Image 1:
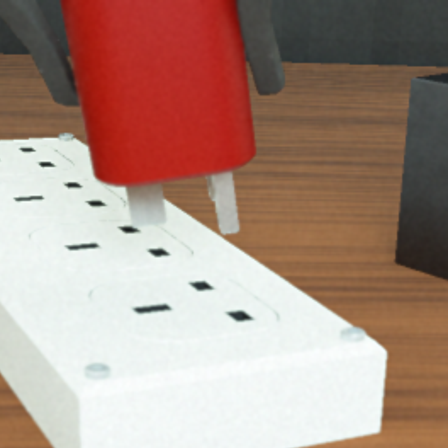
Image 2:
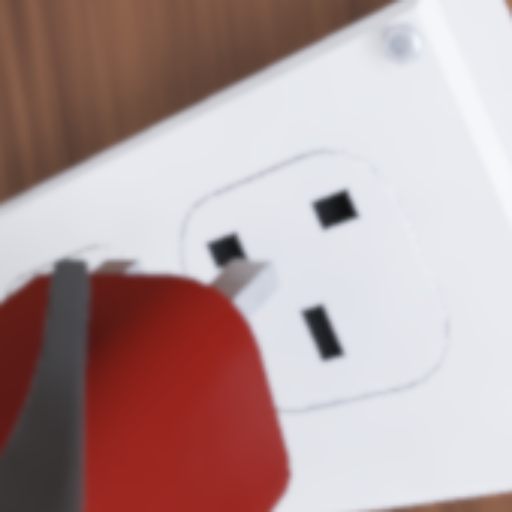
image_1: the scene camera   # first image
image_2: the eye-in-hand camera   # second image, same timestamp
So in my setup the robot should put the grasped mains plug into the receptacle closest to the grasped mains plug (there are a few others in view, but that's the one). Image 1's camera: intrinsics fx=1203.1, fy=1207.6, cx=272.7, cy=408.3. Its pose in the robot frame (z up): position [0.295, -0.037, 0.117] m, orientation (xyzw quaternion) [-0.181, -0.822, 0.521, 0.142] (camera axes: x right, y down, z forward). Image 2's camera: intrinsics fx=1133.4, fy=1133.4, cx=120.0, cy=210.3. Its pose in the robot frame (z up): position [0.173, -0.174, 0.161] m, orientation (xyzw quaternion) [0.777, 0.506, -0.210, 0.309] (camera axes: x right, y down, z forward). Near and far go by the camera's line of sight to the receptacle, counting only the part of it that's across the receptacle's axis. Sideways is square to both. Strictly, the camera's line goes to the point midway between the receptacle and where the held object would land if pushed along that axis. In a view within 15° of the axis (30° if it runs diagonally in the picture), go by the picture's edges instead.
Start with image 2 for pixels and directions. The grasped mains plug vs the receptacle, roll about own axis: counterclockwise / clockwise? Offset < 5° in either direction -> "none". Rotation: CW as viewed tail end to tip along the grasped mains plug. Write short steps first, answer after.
Across its tip, its midline runs from (187, 257) to (226, 397)
Matched to the receptacle, that would run from (167, 261) to (246, 396)
So it's rolled about 18° clockwise
Answer: Clockwise
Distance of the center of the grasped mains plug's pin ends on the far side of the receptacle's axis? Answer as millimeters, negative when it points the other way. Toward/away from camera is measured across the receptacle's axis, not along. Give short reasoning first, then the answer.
Image 2: tip at (207, 329), receptacle at (303, 287)
Image 1: tip at (182, 218), receptacle at (182, 305)
Let g be the gap along the axis, d the offset away from image 2's camera, and s the offset downward in image 2
s ≈ -2.0 mm
In image 2 it looks 14.7 mm out along the axis: 0.61 g + 0.79 d + 0.01 s = 14.7
In image 1 it looks 19.6 mm out along the axis: 0.94 g + 0.29 d - 0.18 s = 19.6
Solving: g = 19.3 mm, d = 3.7 mm
Answer: 3.7
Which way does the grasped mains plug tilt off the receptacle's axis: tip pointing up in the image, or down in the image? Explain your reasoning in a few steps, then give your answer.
Tip at (207, 329)
30 mm back along its center line: (87, 449)
If it were straight, that would be at (66, 412)
The difference has a component of 42.9 px down in the image
At about 8.14 px/mm, that's 42.9 / 8.14 = 5.3 mm
Its tail end leans asin(5.3 / 30) = 10° that way, so its tip points up in the image
Answer: Up
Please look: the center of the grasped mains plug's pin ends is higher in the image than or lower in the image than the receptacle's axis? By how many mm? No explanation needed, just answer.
2.0 mm higher
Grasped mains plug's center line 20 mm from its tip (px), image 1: (169, 132)
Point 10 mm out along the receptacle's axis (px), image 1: (183, 263)
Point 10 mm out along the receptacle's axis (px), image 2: (267, 309)
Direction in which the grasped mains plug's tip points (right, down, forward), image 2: [0.55, -0.42, 0.72]
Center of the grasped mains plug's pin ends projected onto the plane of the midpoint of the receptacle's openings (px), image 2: (280, 286)
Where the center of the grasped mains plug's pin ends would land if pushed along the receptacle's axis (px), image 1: (181, 299)
